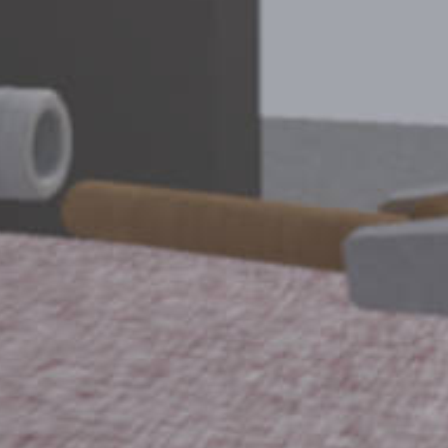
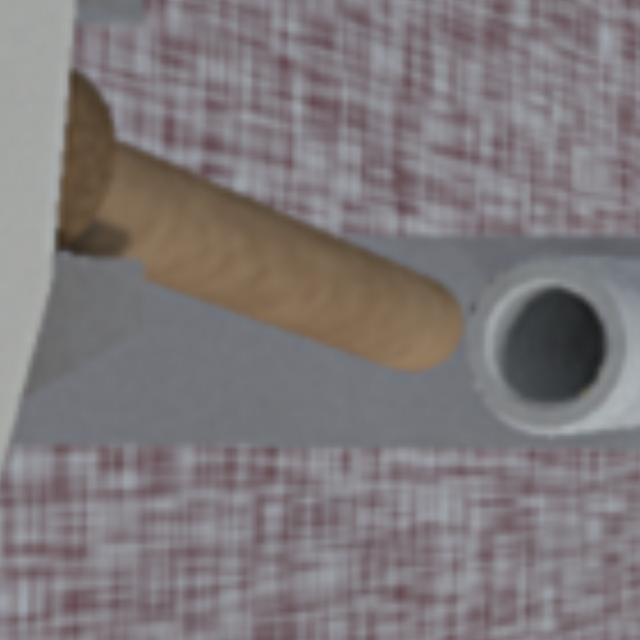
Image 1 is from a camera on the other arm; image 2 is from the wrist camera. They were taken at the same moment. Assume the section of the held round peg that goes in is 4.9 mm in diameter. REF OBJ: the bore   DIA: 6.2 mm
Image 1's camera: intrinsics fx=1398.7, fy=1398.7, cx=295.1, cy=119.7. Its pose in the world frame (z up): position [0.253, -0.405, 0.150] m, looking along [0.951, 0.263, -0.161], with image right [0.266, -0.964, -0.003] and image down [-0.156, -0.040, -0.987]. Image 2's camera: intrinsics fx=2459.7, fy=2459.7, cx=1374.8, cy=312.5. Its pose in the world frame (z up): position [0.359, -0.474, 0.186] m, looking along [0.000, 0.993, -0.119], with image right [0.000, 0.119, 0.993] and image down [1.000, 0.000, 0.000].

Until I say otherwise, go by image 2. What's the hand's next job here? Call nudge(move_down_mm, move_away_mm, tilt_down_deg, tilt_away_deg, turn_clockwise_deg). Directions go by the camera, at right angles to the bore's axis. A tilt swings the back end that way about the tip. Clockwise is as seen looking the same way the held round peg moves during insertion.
nudge(0.8, -5.2, 12, 0, 0)
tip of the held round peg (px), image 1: [67, 207]
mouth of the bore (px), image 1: [49, 145]
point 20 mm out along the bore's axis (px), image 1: [274, 156]
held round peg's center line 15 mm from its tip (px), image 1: [218, 225]
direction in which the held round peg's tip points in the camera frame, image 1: [-0.89, -0.07, 0.45]
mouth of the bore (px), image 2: [546, 344]
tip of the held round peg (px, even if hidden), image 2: [435, 332]
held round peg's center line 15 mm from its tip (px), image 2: [272, 267]
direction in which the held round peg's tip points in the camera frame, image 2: [0.12, 0.20, 0.97]
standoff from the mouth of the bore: 1.7 mm
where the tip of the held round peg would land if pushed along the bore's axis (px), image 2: [451, 332]
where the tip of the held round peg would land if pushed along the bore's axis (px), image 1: [48, 205]
